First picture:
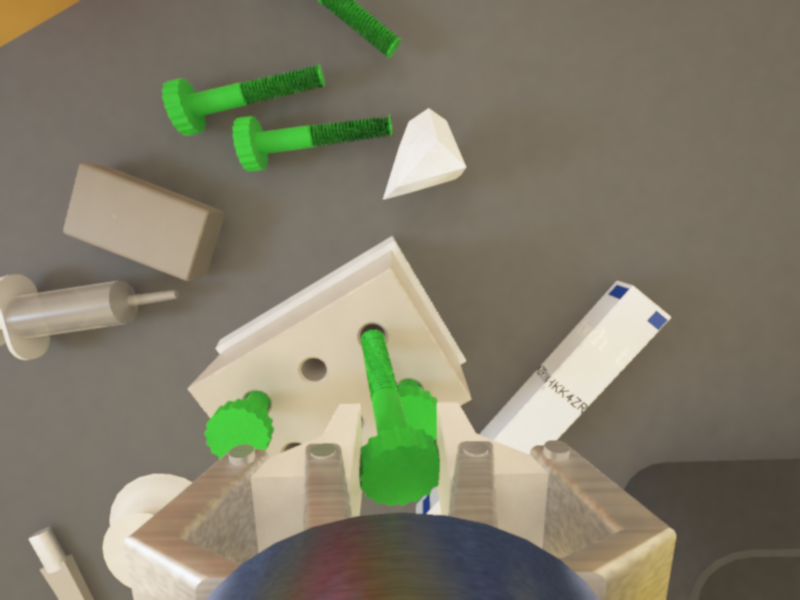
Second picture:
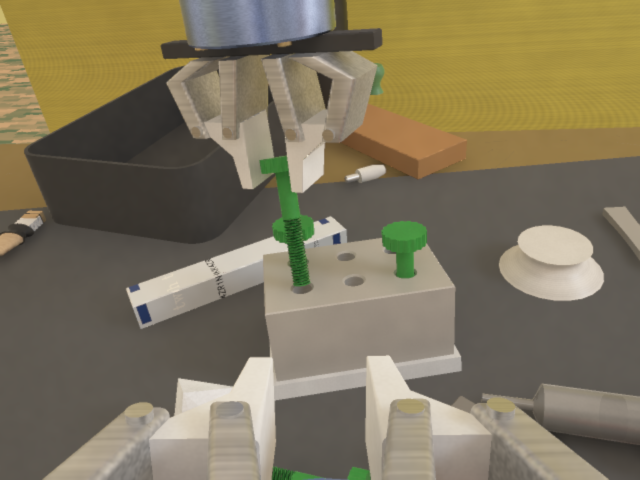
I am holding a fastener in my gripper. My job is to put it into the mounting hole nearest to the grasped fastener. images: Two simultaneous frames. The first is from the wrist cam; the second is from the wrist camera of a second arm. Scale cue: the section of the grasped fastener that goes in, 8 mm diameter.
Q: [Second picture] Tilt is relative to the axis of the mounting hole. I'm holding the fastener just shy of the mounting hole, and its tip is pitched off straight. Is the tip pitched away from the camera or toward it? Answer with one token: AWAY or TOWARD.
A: TOWARD
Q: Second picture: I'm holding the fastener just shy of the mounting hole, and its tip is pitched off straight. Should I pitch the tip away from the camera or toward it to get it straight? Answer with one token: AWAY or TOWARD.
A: AWAY
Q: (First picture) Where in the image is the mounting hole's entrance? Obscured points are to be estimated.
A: (372, 336)
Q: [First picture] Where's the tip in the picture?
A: (372, 339)
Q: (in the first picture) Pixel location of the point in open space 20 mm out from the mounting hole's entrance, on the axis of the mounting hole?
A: (369, 360)
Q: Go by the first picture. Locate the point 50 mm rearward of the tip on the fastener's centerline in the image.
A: (397, 456)
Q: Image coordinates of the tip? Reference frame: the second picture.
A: (301, 284)
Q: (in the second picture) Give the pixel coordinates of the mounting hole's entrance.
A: (302, 287)
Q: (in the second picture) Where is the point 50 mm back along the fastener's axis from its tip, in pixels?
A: (284, 170)
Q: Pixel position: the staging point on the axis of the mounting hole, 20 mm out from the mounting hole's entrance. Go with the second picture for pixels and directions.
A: (296, 247)
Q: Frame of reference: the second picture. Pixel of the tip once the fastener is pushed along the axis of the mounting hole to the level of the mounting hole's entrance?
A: (302, 287)
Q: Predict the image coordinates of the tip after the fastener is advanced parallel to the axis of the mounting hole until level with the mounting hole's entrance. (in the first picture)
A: (372, 337)
